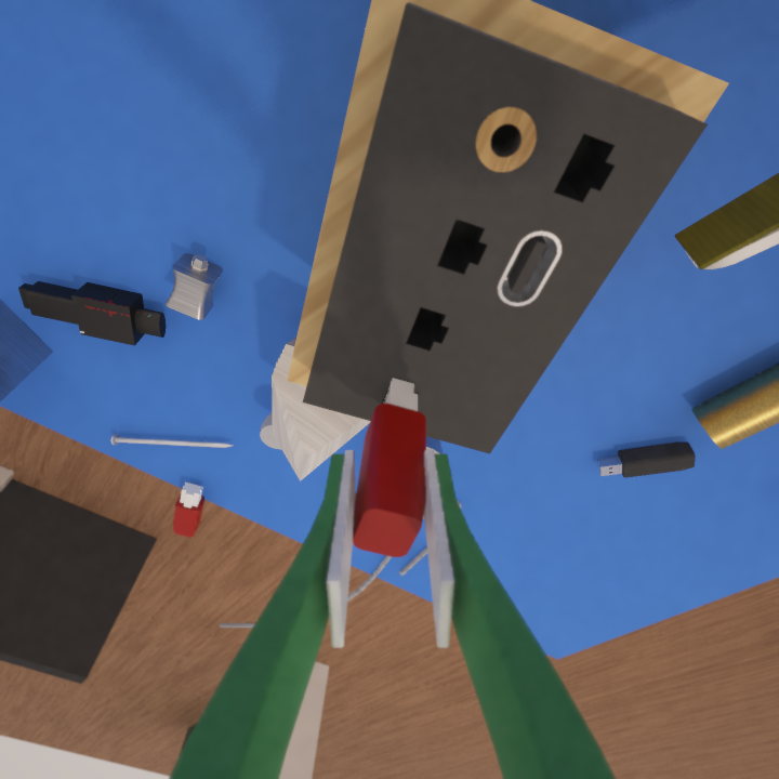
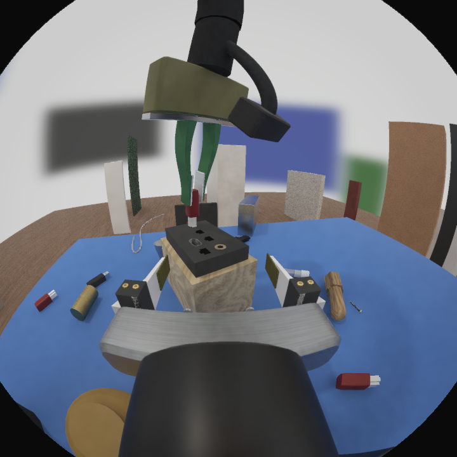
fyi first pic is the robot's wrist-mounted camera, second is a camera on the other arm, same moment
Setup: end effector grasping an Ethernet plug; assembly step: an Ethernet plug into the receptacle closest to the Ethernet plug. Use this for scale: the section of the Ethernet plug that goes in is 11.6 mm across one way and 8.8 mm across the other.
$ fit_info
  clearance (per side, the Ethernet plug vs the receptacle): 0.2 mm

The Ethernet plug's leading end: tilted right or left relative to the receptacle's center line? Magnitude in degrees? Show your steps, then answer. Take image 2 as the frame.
Leading end at [192, 225]
30 mm back along its center line: [192, 204]
If it were straight, that would be at [191, 204]
The difference has a component of 0.6 px right
At about 0.76 px/mm, that's 0.6 / 0.76 = 0.8 mm
Its back end leans asin(0.8 / 30) = 2° that way, so its leading end points left
Final answer: left, 2°
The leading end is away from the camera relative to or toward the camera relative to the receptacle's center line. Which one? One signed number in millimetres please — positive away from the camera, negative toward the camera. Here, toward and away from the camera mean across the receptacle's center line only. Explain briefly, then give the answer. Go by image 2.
Image 2: leading end at [192, 225], receptacle at [192, 226]
Image 1: leading end at [397, 395], receptacle at [397, 394]
Let g be the gap along the axis, d the offset away from image 2's camera, and s the offset to the right in image 2
s ≈ 0.1 mm
In image 2 it looks 0.4 mm out along the axis: 0.94 g + 0.35 d = 0.4
In image 1 it looks 0.0 mm across the axis (right is positive): -0.59 d - 0.81 s = 0.0
Solving: g = 0.5 mm, d = -0.1 mm
Final answer: -0.1
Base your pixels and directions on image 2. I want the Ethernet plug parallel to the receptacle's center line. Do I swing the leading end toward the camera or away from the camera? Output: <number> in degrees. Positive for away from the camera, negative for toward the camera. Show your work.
If it were straight, the Ethernet plug would be seen about 70° from end-on
It's seen about 67° from end-on
Its back end leans 70 - 67 = 3° toward the camera, so its leading end points away from the camera
Final answer: -3
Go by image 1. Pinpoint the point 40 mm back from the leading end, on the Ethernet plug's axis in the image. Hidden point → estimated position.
[389, 499]
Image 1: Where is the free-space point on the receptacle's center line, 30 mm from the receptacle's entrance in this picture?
[391, 471]
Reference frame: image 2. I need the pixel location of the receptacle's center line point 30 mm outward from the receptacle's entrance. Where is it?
[191, 204]
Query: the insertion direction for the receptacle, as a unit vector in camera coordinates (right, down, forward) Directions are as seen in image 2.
[-0.01, 0.93, 0.36]
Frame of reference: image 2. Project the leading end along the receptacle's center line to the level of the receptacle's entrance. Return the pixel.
[192, 226]
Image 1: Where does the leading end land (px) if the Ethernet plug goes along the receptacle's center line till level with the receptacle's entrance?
[397, 394]
